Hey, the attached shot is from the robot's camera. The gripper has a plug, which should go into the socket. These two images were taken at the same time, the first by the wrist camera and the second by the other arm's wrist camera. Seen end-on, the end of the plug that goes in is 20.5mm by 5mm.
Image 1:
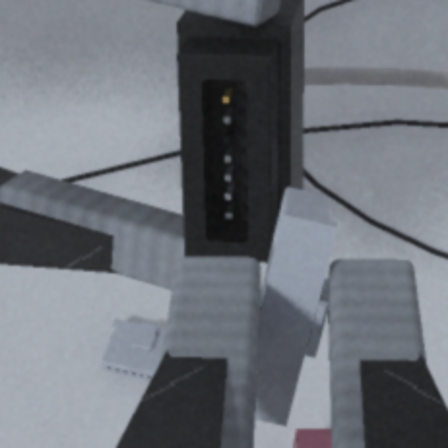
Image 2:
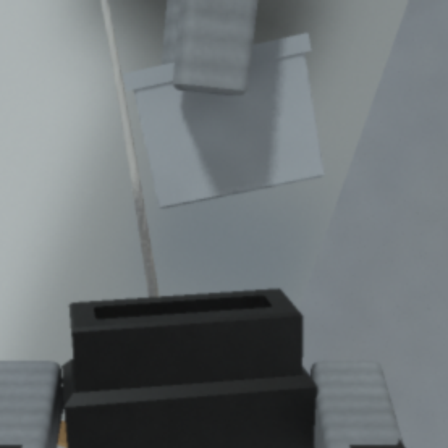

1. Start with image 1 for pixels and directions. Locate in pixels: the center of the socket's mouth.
x=225, y=163
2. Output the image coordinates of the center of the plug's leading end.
x=286, y=276
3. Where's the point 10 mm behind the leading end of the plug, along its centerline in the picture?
x=285, y=303
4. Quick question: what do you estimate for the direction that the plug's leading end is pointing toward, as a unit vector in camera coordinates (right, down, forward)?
[0.01, -0.28, 0.96]
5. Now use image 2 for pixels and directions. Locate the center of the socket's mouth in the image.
x=182, y=306
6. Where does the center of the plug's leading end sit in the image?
x=241, y=190
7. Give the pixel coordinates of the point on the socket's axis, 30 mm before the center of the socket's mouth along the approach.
x=172, y=39
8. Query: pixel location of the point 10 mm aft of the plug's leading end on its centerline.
x=226, y=108
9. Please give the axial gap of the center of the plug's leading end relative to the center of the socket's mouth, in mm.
11.8 mm
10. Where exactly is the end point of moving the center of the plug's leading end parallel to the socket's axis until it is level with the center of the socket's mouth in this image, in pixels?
x=243, y=283
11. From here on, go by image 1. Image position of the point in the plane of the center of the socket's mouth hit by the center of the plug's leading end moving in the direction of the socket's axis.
x=296, y=234
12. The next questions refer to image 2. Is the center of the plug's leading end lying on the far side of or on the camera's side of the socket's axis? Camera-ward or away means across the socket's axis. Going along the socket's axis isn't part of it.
far side
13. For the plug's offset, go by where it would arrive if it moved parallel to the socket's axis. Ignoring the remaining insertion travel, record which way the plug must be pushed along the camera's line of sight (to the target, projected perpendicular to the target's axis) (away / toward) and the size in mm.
Toward, 9.8 mm
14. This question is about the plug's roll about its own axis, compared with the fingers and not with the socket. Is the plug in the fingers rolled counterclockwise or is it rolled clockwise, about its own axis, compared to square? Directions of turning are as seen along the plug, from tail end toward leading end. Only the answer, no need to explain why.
clockwise
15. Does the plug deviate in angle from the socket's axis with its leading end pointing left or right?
right
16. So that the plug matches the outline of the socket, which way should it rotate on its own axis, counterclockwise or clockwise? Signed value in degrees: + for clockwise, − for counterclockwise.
-12.7
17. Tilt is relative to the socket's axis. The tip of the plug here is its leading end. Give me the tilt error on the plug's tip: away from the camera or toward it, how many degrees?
Toward the camera, 3.6°
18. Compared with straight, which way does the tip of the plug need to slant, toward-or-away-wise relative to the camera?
Away from the camera
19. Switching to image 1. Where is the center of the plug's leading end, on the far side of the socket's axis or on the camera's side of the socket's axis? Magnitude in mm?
far side, 6.2 mm
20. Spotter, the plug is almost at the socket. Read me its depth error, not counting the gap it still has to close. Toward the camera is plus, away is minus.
-6.2 mm
